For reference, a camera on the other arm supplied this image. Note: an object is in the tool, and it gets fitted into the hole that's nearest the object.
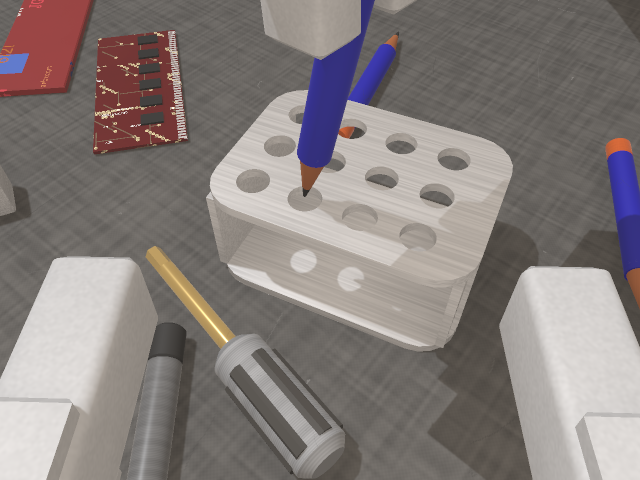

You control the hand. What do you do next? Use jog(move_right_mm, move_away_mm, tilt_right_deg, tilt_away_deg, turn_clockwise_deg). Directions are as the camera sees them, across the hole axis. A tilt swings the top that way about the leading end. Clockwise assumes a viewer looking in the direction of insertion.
jog(0.1, 0.1, -9, 9, 0)
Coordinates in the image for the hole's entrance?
(304, 198)
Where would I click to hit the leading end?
(304, 195)
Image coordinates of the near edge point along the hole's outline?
(305, 211)
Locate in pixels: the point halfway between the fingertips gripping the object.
(349, 18)
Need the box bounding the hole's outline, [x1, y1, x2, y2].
[287, 186, 322, 211]
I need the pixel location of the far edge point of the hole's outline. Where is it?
(304, 186)
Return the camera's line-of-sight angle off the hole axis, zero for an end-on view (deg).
43.5
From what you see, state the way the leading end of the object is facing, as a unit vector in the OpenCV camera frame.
[-0.15, 0.50, 0.85]
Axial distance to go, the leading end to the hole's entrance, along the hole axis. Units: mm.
1.5 mm
